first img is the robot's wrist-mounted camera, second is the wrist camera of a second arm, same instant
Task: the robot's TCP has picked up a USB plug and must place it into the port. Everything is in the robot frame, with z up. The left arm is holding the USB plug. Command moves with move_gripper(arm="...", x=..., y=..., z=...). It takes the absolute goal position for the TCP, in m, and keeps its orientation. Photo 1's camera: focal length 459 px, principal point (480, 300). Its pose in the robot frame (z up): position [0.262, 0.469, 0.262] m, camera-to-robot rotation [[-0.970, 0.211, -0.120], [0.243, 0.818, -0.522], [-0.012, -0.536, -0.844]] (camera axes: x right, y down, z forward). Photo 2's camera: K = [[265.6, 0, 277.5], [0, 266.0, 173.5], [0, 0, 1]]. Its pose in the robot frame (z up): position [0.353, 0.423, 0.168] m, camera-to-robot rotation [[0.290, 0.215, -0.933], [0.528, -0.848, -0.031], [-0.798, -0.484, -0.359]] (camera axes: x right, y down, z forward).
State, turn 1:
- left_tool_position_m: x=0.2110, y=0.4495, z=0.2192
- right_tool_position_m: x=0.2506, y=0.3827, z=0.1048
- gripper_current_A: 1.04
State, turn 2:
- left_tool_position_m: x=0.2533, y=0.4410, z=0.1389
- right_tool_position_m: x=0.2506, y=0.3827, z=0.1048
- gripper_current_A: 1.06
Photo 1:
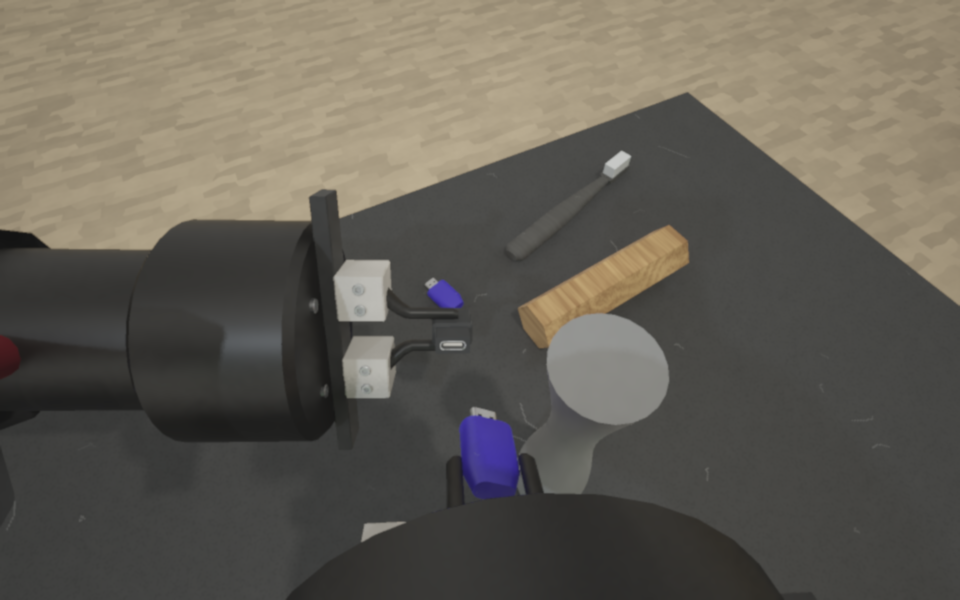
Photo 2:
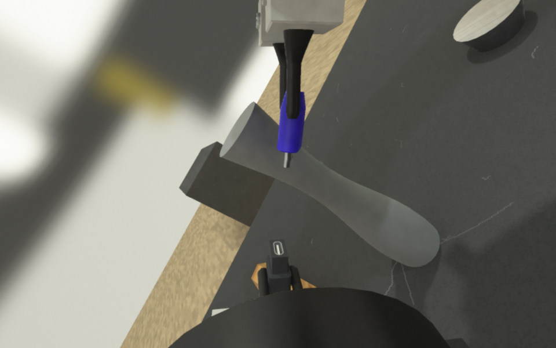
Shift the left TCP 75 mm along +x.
move_gripper(arm="left", x=0.3283, y=0.4410, z=0.1389)
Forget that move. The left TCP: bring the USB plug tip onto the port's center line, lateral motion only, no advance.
move_gripper(arm="left", x=0.2606, y=0.4368, z=0.1435)
